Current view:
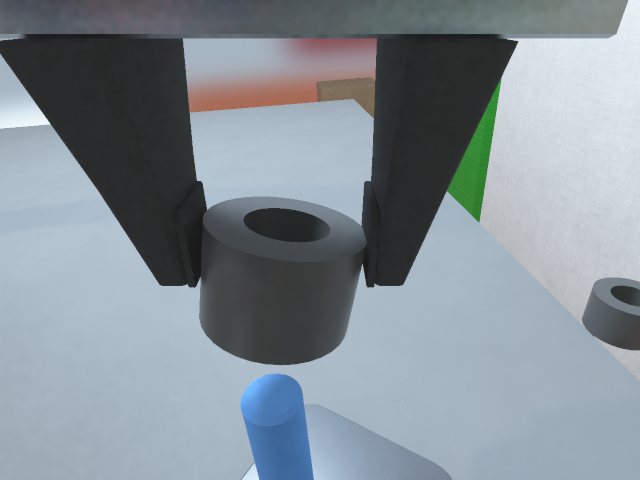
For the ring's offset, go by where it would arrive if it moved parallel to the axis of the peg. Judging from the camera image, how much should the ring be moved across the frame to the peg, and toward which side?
4.0 mm toward the left
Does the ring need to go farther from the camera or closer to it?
Closer to the camera, by 3.7 mm.
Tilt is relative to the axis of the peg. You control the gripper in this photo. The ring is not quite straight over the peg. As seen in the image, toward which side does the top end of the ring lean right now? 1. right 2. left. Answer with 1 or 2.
1
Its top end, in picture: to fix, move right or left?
left
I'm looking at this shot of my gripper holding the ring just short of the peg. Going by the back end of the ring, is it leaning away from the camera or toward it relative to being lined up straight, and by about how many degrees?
Away from the camera, 2°
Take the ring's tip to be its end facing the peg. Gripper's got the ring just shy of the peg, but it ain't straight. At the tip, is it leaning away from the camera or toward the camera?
Toward
